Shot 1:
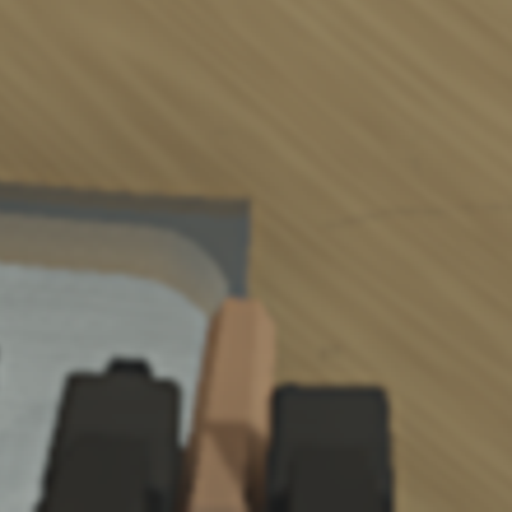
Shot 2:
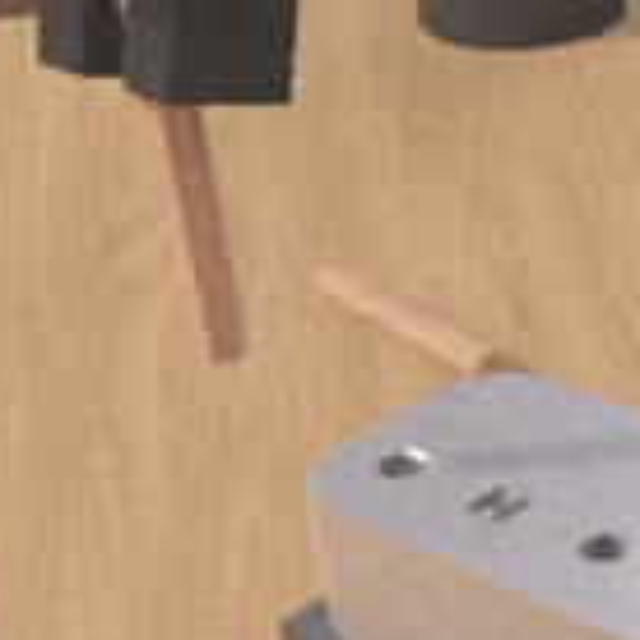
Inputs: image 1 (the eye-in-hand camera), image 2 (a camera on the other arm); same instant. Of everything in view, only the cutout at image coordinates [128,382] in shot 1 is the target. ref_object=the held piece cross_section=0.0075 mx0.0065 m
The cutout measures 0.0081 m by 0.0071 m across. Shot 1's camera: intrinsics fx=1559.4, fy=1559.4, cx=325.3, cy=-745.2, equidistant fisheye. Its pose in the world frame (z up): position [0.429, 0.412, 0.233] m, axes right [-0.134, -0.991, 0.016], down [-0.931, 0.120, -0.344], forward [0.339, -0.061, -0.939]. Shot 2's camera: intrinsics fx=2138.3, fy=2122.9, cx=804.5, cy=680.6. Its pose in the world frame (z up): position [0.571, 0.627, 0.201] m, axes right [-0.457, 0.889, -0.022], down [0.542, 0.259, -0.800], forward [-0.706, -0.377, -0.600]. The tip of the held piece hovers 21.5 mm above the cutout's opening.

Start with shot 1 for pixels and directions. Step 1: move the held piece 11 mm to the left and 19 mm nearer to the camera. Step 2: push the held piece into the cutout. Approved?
No. That move goes the wrong way. Shift the held piece 11 mm to the left and 19 mm further from the camera. Then slide it straight in.
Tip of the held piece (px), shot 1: [241, 324]
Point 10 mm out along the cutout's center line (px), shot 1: [119, 410]
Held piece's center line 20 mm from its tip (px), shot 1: [234, 385]
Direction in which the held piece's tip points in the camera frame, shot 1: [-0.02, 0.34, 0.94]
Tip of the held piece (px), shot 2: [222, 355]
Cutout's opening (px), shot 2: [400, 464]
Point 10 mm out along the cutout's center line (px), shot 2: [390, 406]
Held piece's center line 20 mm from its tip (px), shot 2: [195, 226]
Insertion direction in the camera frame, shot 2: [0.02, 0.80, 0.60]
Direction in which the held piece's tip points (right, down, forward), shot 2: [0.02, 0.80, 0.60]
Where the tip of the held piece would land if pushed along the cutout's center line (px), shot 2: [249, 483]
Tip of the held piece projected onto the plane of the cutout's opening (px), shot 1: [247, 271]
